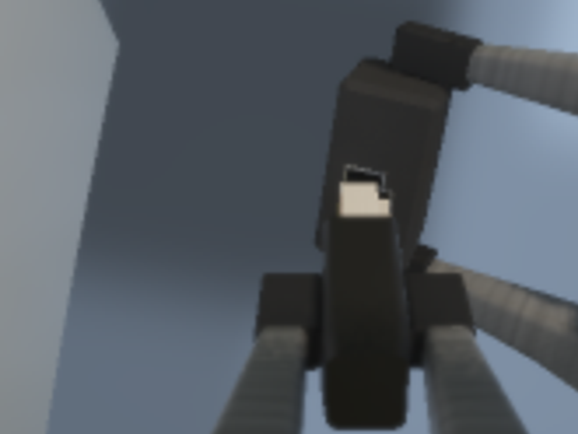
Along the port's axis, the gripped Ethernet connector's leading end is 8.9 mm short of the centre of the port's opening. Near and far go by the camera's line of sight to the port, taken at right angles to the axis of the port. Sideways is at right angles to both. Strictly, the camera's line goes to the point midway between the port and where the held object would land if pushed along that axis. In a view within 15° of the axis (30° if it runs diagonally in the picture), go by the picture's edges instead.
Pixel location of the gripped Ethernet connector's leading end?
(358, 211)
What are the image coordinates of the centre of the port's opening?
(360, 199)
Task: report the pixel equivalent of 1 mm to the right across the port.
5.1
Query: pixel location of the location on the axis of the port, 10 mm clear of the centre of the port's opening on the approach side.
(348, 220)
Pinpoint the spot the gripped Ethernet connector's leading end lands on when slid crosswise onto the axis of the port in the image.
(349, 217)
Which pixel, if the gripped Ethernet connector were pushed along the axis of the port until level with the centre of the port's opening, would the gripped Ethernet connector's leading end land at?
(368, 193)
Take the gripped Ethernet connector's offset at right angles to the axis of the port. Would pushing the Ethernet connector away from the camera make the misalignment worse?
No
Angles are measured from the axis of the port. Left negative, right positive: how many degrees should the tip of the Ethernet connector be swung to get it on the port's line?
14°
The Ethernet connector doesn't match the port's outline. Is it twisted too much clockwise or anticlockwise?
anticlockwise
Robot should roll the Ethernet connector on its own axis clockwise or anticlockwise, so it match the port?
clockwise
